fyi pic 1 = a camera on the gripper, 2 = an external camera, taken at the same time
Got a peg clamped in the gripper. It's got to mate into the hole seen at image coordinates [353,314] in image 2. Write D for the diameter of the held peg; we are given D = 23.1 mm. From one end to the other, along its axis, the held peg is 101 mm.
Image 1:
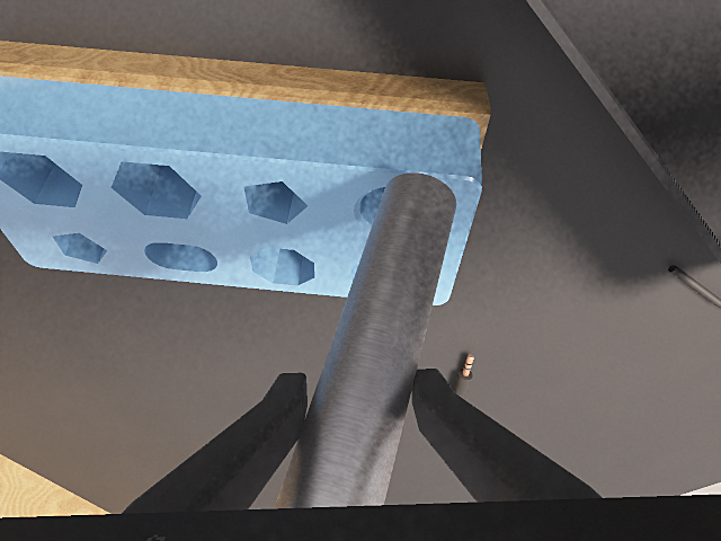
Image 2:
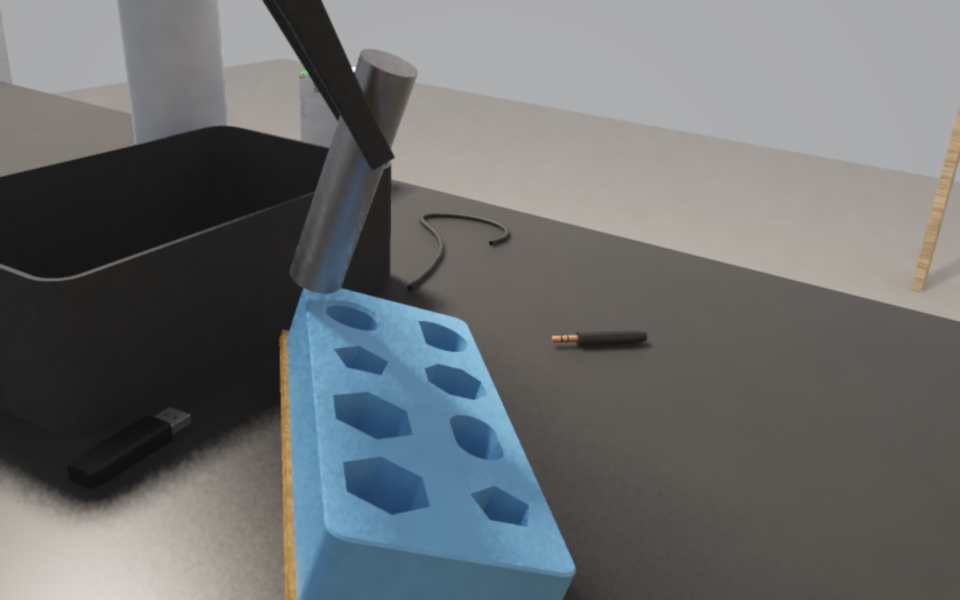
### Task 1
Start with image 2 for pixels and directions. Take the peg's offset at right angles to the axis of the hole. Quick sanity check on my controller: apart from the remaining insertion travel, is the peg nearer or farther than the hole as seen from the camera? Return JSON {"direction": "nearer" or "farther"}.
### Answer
{"direction": "farther"}
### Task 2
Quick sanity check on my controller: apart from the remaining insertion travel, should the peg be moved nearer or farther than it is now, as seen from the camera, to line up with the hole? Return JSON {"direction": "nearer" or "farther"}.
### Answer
{"direction": "nearer"}
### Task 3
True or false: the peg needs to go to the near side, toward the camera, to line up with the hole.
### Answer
True
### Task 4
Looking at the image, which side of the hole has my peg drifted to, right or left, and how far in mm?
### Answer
Left, 20.3 mm
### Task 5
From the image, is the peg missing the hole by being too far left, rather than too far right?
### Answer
Yes
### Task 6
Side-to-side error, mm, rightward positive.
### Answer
-20.3 mm
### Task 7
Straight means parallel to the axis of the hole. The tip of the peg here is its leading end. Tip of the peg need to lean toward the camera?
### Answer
Yes
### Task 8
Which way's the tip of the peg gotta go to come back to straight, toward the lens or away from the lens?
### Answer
Toward
